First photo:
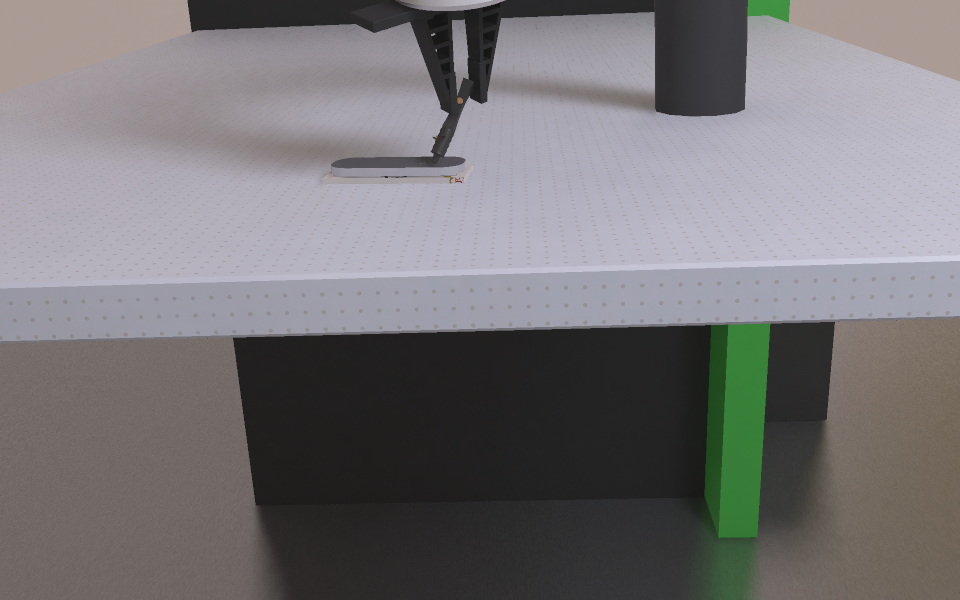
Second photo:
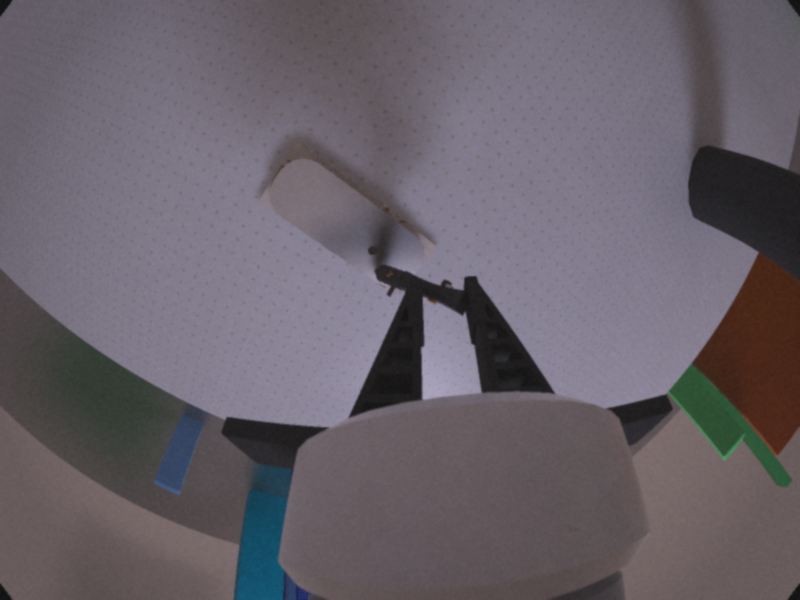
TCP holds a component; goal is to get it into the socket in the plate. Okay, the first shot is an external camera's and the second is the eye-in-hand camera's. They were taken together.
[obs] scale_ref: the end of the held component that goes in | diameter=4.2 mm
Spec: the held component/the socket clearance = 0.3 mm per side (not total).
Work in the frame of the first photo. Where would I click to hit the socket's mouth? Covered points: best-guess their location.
[423, 163]
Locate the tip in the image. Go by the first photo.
[433, 163]
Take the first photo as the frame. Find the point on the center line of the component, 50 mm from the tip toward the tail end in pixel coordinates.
[466, 88]
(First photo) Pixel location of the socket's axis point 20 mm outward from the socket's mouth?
[421, 130]
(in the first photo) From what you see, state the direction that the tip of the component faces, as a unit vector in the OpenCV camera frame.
[-0.40, 0.92, -0.04]
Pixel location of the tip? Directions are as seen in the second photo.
[376, 270]
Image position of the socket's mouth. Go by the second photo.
[372, 250]
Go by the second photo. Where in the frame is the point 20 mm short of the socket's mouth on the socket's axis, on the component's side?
[374, 265]
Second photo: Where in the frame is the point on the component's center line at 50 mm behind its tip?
[454, 299]
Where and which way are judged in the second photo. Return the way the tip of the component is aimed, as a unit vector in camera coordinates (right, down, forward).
[-0.66, -0.29, 0.69]
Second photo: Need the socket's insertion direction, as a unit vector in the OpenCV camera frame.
[-0.13, -0.47, 0.87]
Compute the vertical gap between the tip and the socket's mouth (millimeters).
1.5 mm
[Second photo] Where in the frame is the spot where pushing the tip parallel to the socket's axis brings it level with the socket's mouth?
[376, 269]
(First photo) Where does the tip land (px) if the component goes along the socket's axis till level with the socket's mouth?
[433, 165]
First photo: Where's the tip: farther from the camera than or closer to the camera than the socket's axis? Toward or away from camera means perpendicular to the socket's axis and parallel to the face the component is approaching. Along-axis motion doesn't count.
closer
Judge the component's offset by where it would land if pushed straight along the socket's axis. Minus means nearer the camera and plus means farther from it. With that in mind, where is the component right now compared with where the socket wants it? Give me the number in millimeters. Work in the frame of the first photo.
-8.4 mm
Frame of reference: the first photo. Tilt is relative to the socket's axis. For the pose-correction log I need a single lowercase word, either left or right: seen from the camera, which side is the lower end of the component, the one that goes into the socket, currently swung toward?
left
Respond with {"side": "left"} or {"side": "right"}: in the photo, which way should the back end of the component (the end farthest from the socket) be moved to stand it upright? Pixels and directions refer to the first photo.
{"side": "left"}
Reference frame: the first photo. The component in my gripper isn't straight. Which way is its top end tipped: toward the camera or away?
Away from the camera.
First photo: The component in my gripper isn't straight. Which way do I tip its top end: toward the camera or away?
Toward the camera.
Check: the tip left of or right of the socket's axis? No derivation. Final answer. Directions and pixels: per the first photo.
right
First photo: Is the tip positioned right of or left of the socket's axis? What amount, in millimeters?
right, 6.1 mm
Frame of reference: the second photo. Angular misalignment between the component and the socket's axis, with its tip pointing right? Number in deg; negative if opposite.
-34
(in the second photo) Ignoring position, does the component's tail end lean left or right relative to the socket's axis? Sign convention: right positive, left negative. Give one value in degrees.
34
